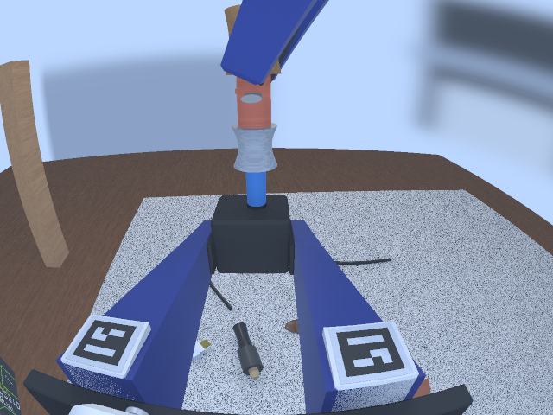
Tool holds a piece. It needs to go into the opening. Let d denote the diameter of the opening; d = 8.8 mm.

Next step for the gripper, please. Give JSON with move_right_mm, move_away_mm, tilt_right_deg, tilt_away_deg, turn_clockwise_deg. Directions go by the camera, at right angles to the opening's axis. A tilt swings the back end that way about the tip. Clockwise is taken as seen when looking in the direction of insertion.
{"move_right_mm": 0.0, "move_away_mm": 0.0, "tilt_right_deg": 0, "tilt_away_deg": 0, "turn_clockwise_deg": 0}
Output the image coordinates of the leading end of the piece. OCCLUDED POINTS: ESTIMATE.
[256, 202]
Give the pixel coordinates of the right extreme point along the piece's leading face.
[265, 202]
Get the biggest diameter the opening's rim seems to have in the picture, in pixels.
20
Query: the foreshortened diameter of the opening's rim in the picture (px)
9
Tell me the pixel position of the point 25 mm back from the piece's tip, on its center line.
[255, 147]
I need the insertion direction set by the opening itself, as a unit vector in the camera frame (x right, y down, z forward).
[0.01, 0.89, 0.46]
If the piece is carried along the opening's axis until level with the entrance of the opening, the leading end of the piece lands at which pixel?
[256, 204]
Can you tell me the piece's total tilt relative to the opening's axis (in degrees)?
0
